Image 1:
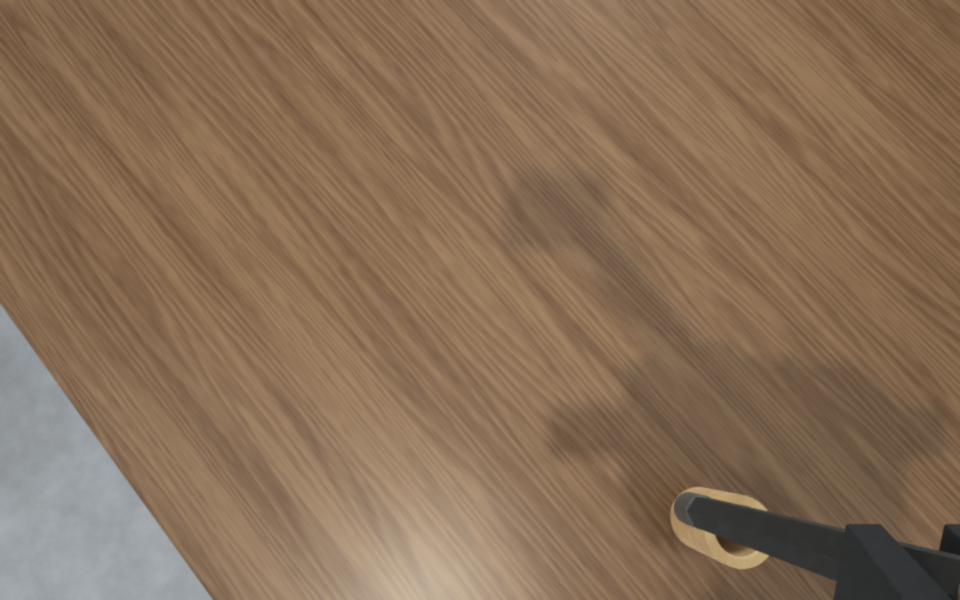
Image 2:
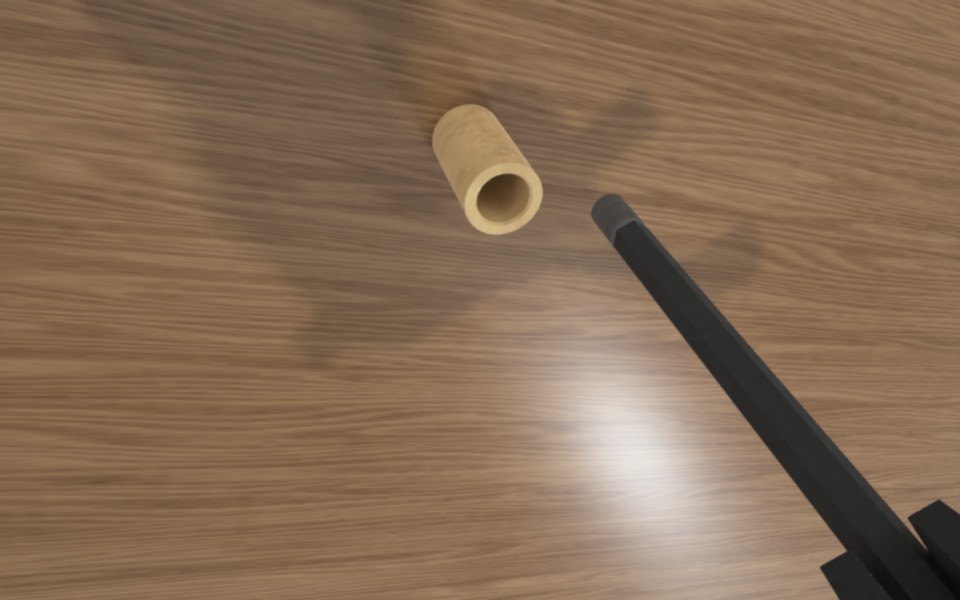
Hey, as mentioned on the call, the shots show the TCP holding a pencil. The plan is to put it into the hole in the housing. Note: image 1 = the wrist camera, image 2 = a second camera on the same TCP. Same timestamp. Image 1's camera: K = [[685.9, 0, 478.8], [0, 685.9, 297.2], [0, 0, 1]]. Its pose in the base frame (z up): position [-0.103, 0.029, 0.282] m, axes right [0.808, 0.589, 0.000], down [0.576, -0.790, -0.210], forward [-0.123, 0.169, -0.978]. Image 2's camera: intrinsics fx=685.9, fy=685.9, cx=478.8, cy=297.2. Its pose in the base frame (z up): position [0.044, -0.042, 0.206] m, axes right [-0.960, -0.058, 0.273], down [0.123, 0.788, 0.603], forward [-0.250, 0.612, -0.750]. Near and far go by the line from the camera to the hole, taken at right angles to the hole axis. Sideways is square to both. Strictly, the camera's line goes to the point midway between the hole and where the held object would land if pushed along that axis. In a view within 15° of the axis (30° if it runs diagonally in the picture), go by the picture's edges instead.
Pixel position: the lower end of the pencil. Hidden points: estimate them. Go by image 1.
(688, 508)
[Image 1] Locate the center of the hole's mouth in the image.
(739, 531)
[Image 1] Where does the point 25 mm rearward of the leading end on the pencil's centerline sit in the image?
(715, 516)
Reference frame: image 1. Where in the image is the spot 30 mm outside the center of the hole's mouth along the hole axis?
(778, 544)
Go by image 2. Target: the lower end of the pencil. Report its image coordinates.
(606, 207)
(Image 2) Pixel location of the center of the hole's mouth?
(503, 199)
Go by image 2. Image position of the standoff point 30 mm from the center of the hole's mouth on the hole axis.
(538, 257)
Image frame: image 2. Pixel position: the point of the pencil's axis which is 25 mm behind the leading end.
(648, 259)
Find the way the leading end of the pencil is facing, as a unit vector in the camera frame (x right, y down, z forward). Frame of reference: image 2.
[-0.27, -0.60, 0.75]
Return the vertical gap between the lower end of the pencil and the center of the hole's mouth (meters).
0.0184
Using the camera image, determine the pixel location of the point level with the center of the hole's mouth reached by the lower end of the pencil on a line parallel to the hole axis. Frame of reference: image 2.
(580, 176)
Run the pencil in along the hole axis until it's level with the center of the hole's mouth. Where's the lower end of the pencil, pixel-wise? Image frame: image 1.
(672, 503)
